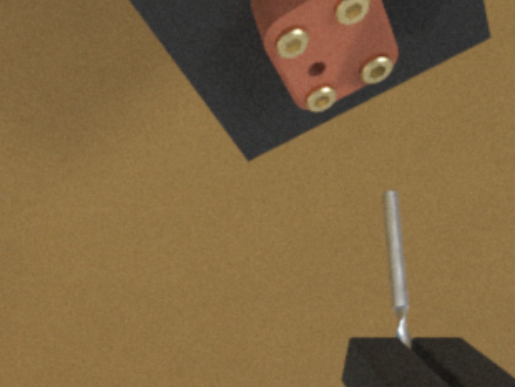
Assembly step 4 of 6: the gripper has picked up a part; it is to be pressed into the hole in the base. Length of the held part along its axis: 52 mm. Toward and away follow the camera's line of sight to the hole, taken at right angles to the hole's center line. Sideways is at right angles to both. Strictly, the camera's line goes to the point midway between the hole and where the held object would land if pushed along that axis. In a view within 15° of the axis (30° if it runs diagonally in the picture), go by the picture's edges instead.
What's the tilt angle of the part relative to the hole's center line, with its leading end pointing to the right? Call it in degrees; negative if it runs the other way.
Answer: 14
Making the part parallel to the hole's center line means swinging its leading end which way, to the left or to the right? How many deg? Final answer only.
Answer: Left, 14 degrees
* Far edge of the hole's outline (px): (319, 75)
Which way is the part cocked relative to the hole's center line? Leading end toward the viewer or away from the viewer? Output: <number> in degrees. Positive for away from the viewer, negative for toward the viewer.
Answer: -13
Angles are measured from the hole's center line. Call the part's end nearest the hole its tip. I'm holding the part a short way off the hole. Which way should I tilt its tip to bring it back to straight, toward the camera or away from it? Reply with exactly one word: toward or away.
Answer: away
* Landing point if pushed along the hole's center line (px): (337, 65)
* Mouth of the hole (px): (316, 70)
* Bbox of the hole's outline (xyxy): [307, 62, 325, 77]
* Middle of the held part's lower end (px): (389, 192)
